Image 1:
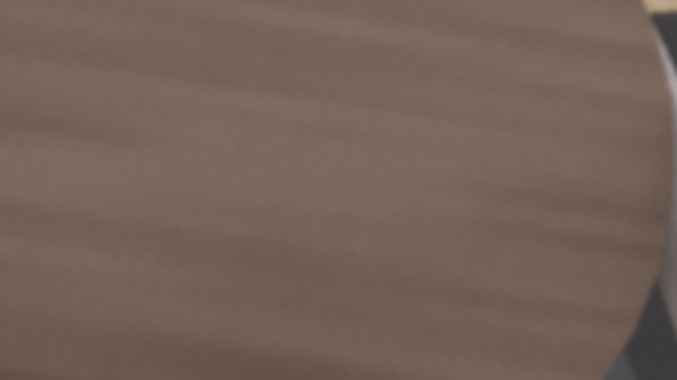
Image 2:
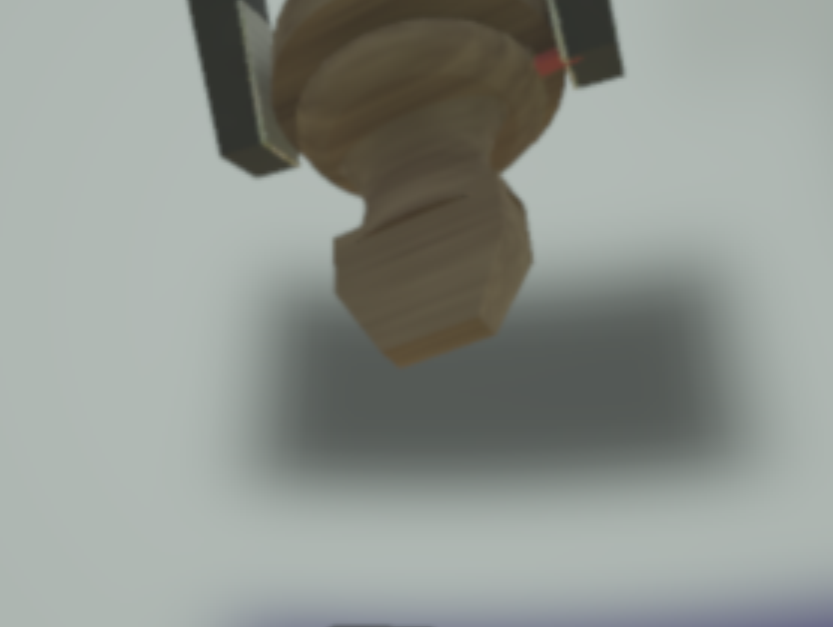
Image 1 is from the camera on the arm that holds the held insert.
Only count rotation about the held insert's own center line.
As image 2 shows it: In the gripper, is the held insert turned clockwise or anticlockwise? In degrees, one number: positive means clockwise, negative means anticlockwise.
-11
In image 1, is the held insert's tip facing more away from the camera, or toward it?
away
